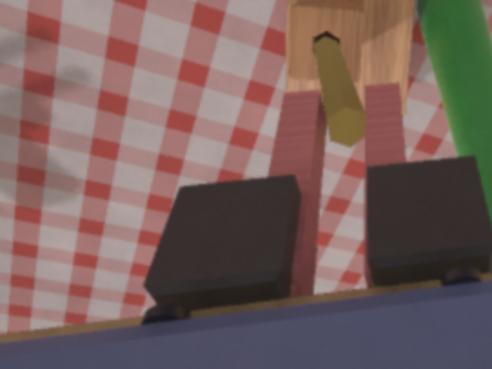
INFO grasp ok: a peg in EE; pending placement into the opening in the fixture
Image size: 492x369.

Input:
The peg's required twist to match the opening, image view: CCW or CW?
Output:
CW

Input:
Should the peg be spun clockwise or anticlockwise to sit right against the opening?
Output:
clockwise

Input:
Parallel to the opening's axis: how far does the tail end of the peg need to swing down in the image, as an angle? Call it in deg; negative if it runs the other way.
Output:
-1

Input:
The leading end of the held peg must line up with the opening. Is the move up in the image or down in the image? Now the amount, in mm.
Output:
0 mm

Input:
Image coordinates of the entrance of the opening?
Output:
(326, 45)

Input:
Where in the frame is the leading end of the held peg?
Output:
(326, 49)

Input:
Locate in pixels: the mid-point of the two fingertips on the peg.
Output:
(345, 99)

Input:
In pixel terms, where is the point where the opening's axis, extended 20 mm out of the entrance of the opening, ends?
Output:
(320, 60)

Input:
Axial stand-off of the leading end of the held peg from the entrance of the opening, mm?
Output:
Hard to tell when looking along the axis: probably 0 to 15 mm. A side view would help.

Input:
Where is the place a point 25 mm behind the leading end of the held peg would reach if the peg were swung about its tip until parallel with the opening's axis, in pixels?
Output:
(318, 71)

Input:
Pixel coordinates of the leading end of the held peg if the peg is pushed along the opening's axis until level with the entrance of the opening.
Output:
(328, 44)

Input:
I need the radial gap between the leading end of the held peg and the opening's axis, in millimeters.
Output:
1
